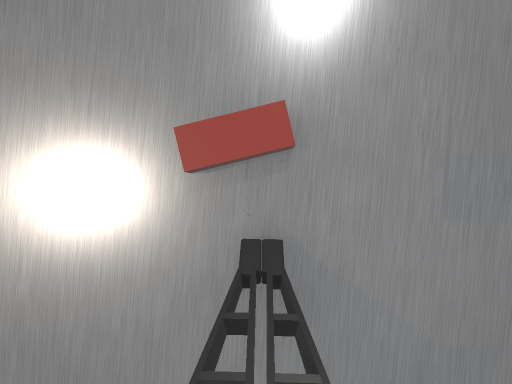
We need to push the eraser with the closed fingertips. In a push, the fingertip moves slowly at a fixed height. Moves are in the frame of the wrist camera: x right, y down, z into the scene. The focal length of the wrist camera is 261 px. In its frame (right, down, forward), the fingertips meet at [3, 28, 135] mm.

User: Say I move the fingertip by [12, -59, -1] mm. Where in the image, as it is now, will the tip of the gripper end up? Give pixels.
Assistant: [284, 131]

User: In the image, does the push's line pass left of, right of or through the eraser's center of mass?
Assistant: Right of it

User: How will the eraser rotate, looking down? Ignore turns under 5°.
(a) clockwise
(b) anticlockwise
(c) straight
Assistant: b
